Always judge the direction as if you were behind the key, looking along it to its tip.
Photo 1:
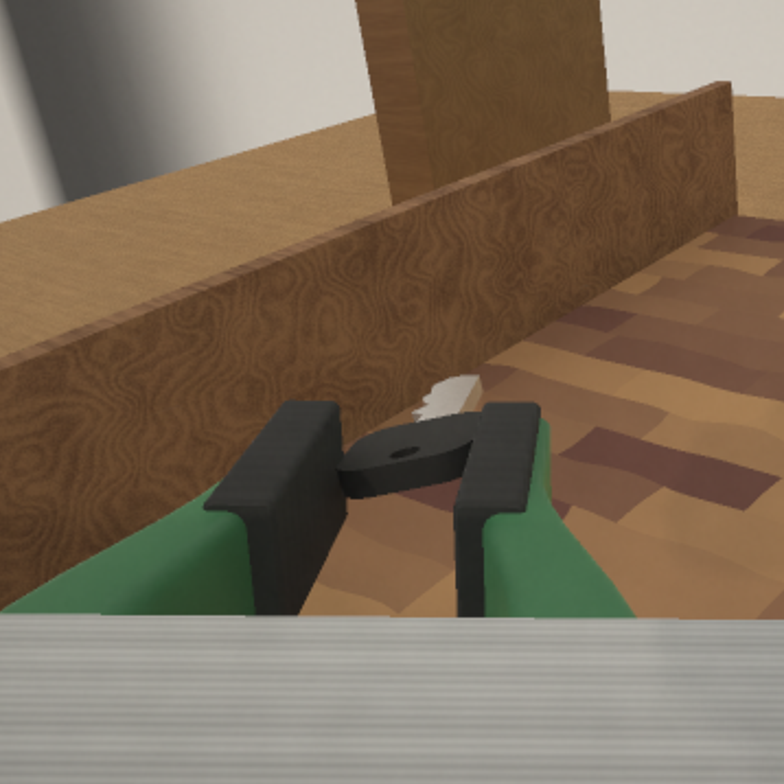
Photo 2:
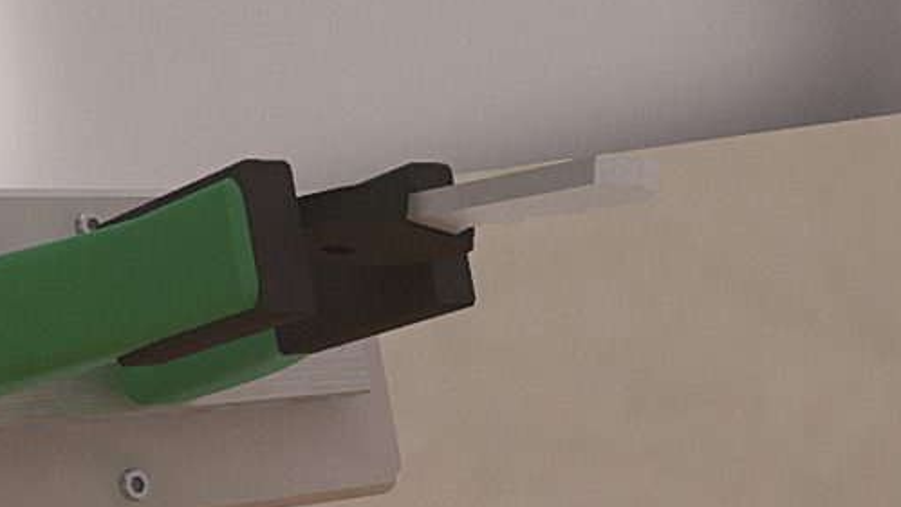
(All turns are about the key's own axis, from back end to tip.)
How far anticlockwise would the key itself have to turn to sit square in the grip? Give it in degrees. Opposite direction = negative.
-12
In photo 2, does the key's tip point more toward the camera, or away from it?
toward
